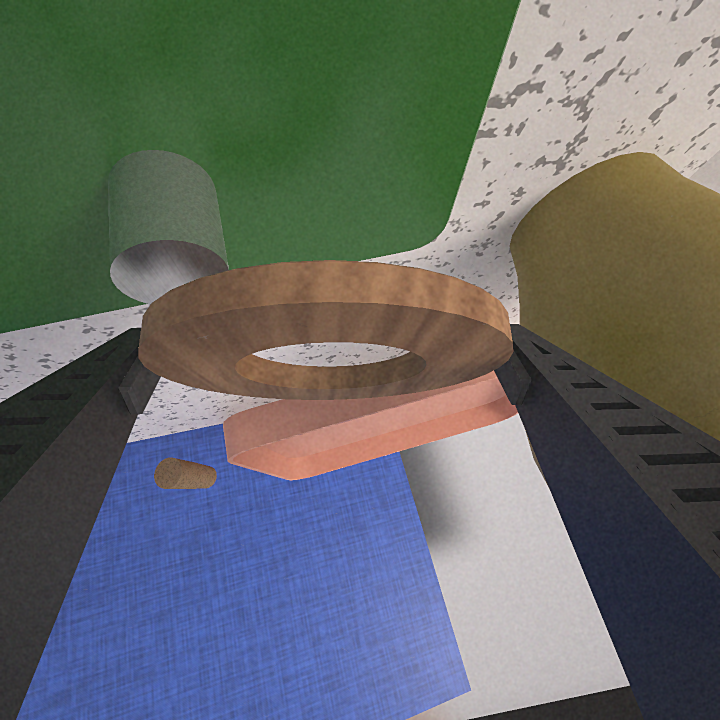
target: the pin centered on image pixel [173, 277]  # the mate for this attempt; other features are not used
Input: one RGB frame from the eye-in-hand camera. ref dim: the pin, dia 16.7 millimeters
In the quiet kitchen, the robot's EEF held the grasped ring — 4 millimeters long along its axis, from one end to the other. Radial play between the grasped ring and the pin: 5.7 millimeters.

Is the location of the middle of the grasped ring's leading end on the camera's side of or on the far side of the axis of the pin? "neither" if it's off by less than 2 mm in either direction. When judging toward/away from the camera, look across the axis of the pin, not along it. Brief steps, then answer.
Leading end at [332, 343], pin at [173, 277]
Gap along the axis ≈ 15.8 mm
Pushed straight on, it lands at [310, 261]
Its miss has a component of 0.9 px away from the camera
Scale that way ≈ 3.87 px/mm
Offset = 0.9 / 3.87 = 0.2 mm
Answer: neither
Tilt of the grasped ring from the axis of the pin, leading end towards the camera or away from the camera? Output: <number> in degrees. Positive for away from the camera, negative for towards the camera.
-9
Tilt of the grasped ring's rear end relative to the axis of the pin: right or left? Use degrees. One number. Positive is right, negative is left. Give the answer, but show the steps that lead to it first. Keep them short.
Leading end at [332, 343]
10 mm back along its center line: [333, 408]
If it were straight, that would be at [348, 404]
The difference has a component of 13.8 px left
At about 6.8 px/mm, that's 13.8 / 6.8 = 2.0 mm
Its rear end leans asin(2.0 / 10) = 12° that way, so its leading end points right
Answer: -12
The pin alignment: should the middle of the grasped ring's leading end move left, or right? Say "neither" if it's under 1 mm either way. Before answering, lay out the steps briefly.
Leading end at [332, 343], pin at [173, 277]
Gap along the axis ≈ 15.8 mm
Pushed straight on, it lands at [310, 261]
Its miss has a component of 137.4 px right
Scale that way ≈ 6.37 px/mm
Offset = 137.4 / 6.37 = 21.6 mm
Answer: left
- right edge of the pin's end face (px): [228, 270]
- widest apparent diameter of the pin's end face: 119 px
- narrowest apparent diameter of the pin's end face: 66 px
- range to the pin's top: 6.9 cm
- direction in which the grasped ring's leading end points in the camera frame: [-0.03, -0.96, 0.28]
